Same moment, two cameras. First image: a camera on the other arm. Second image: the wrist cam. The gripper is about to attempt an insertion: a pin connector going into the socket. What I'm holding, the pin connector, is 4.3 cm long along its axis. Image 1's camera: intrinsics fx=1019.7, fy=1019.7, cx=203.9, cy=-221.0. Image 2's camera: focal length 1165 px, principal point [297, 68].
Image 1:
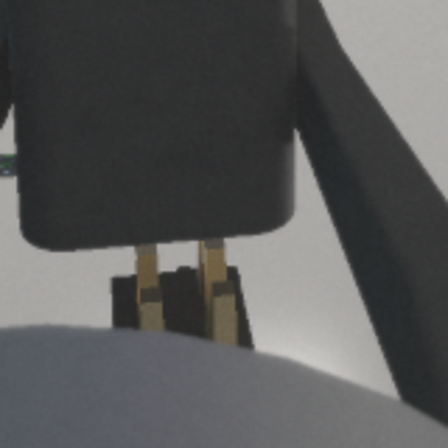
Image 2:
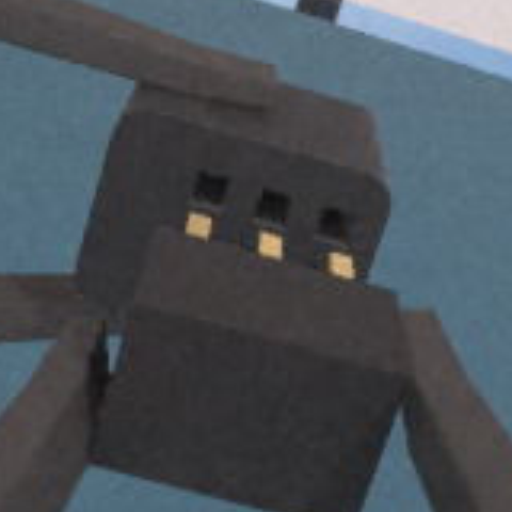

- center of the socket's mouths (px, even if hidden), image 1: [162, 126]
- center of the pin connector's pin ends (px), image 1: [180, 245]
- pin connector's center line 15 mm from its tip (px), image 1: [182, 320]
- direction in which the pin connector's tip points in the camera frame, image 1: [-0.02, -0.98, -0.19]
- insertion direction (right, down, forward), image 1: [-0.02, -0.98, -0.19]
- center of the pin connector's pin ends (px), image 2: [258, 276]
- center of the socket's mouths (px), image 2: [263, 237]
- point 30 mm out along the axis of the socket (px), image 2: [257, 312]
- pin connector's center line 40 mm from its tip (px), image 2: [247, 407]
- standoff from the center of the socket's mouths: 22.5 mm
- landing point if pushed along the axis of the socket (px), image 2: [262, 223]
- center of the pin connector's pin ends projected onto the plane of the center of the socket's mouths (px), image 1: [177, 128]
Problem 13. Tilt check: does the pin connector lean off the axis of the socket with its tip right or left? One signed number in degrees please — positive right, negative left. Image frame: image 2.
0
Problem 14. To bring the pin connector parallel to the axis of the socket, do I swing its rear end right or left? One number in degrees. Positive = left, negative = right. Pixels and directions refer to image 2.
0
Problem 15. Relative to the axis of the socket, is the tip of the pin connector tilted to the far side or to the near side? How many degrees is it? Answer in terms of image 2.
0°
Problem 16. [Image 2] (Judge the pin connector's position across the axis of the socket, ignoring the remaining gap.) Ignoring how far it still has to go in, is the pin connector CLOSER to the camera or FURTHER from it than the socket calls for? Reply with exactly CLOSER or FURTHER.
CLOSER
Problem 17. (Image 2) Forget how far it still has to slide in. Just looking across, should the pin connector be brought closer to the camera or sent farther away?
farther away
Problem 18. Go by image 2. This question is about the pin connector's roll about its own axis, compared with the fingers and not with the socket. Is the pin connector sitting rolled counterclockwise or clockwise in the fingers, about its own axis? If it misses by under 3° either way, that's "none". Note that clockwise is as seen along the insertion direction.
clockwise
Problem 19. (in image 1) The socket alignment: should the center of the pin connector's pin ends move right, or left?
left
